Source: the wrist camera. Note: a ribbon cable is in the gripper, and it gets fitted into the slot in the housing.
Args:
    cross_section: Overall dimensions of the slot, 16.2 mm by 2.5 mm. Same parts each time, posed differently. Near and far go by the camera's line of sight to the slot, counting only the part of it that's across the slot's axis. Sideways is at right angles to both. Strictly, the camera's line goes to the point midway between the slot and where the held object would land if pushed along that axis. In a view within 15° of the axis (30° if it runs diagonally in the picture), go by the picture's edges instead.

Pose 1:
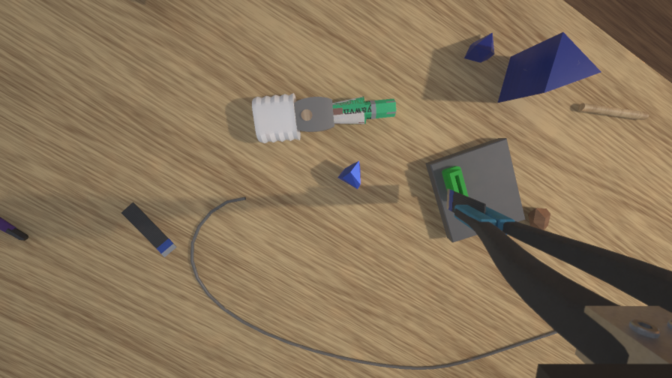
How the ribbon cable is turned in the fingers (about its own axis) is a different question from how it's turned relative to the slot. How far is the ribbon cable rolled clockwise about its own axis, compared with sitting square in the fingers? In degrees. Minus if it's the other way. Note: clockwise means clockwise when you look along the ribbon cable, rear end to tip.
-1

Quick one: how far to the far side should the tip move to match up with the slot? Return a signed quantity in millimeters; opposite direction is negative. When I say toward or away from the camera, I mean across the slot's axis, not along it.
4.0
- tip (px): (447, 198)
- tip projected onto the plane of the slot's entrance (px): (446, 197)

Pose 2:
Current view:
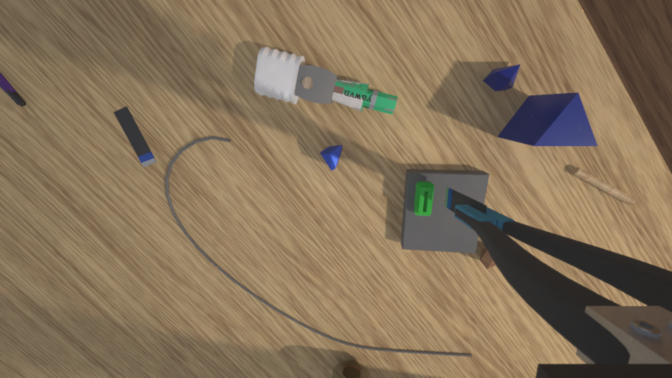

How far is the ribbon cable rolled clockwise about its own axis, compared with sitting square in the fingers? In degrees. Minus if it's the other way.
0

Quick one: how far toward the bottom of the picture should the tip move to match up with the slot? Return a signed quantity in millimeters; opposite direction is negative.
5.5
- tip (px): (446, 196)
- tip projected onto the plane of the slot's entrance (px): (445, 195)
